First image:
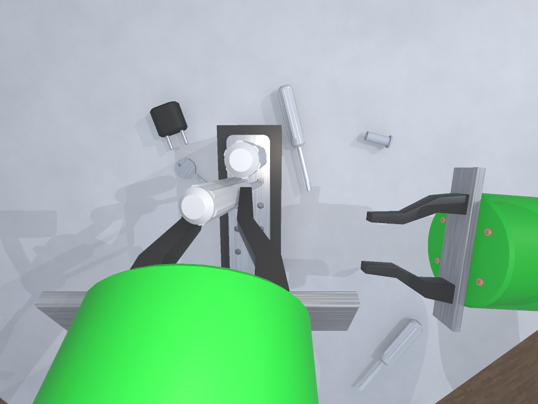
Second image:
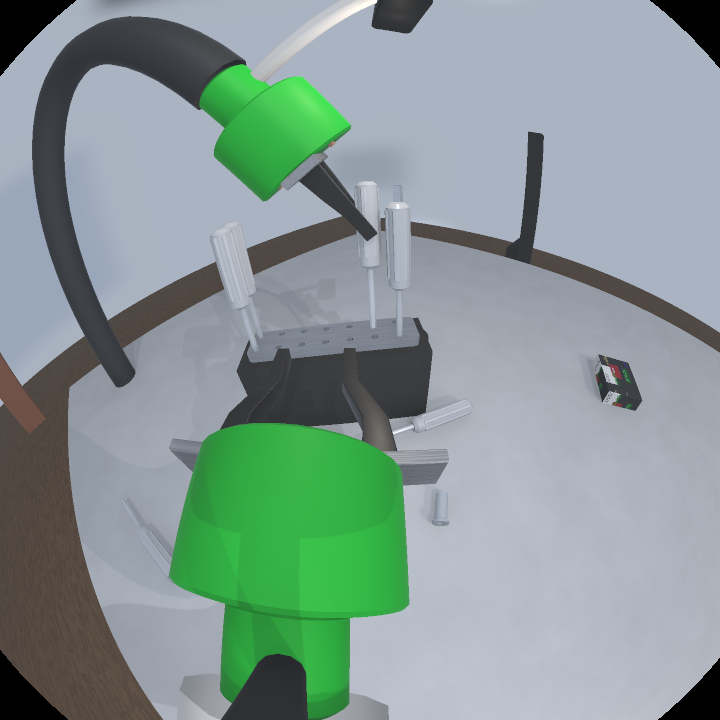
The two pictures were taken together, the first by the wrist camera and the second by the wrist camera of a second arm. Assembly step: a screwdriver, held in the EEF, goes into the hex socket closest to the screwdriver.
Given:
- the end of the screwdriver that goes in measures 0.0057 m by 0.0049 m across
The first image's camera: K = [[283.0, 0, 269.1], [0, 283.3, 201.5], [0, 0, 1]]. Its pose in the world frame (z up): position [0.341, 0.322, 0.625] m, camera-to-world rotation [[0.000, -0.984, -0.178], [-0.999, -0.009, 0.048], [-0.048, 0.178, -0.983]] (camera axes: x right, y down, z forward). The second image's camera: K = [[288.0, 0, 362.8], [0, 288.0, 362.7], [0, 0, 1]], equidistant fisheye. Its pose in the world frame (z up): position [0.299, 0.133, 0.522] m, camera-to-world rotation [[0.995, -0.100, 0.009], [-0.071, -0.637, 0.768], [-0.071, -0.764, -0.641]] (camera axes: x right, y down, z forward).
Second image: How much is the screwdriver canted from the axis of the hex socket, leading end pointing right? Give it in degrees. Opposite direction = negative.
-1
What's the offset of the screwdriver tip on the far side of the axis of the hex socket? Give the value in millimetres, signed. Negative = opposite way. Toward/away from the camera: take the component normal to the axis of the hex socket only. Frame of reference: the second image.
-0.1
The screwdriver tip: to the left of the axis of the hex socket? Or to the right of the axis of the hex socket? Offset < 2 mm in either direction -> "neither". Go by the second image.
neither
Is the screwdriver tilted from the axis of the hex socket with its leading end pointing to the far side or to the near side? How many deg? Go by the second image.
Near side, 9°
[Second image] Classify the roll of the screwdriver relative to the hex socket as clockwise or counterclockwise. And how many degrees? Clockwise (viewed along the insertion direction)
Unclear from this view: somewhere between 16° clockwise and 20° counterclockwise. I'd look again from closer, or from another side.
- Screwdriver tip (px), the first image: [259, 183]
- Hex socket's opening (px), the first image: [260, 181]
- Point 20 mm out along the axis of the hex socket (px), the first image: [258, 183]
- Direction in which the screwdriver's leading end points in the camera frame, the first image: [0.20, -0.15, 0.97]
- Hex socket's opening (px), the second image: [374, 336]
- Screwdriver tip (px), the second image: [373, 327]
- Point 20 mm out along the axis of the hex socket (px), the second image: [373, 317]
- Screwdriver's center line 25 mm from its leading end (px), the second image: [372, 300]
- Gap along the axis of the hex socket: 10.1 mm
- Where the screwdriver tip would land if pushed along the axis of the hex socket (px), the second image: [373, 337]
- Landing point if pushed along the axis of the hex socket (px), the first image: [260, 182]
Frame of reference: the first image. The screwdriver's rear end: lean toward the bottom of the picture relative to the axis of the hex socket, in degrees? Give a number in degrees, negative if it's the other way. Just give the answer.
-2
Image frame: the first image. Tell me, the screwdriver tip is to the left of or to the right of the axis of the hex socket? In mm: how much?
Right, 0.1 mm
